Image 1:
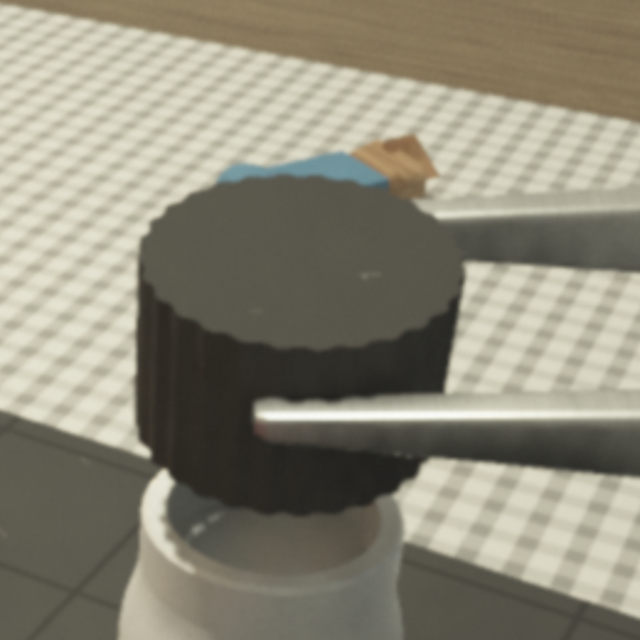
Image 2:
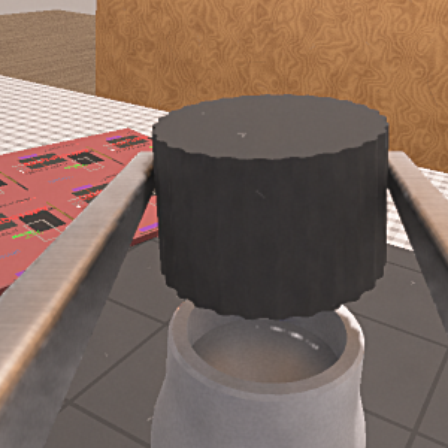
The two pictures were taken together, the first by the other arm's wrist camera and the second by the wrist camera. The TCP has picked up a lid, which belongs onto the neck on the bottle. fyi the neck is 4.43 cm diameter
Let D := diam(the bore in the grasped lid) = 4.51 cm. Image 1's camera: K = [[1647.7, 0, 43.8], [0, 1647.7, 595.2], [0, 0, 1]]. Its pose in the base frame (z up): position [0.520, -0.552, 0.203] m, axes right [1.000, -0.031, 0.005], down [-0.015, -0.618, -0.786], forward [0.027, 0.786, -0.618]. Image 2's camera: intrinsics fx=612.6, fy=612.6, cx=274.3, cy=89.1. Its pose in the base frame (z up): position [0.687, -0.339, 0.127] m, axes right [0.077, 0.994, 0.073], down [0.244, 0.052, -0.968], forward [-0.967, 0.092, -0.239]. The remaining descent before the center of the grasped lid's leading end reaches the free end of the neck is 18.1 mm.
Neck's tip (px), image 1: [273, 510]
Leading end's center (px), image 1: [284, 418]
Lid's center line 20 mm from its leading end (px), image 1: [294, 315]
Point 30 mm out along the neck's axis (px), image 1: [290, 355]
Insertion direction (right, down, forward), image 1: [0.00, 0.79, 0.62]
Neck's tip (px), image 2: [267, 326]
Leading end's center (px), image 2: [273, 255]
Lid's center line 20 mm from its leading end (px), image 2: [271, 169]
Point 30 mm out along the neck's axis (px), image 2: [276, 204]
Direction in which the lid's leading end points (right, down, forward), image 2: [0.02, 0.98, 0.22]
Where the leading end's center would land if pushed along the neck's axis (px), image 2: [267, 327]
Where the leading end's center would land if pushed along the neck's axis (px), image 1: [274, 509]

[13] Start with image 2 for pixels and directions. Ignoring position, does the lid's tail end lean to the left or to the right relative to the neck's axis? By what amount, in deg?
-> 5 degrees left

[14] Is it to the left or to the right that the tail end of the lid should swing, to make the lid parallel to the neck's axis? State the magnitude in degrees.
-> 5 degrees right

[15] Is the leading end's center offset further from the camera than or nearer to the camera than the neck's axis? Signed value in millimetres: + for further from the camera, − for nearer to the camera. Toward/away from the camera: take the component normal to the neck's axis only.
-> 0

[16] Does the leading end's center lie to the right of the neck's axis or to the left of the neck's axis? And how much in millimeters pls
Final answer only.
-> 0 mm

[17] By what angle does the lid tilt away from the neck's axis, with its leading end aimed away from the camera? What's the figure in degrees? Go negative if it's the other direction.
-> -1
